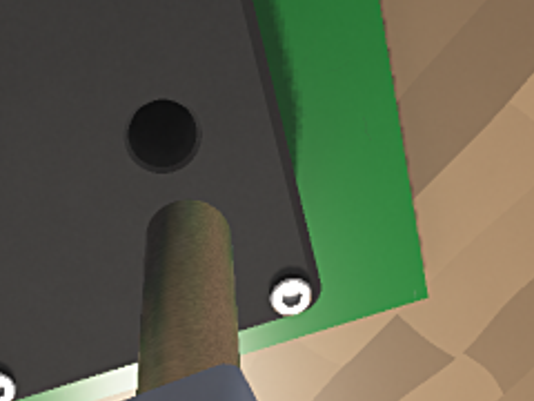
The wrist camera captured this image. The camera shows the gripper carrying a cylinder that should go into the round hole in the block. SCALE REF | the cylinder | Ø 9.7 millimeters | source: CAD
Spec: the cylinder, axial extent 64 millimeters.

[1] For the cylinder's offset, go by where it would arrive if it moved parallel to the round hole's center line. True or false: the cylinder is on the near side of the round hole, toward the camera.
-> True
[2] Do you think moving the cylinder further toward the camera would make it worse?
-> Yes
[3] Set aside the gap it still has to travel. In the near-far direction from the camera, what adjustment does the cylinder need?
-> Move it farther from the camera.
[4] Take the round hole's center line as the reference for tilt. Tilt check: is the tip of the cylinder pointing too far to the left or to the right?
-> right
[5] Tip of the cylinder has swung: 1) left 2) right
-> 2
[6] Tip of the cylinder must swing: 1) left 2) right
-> 1
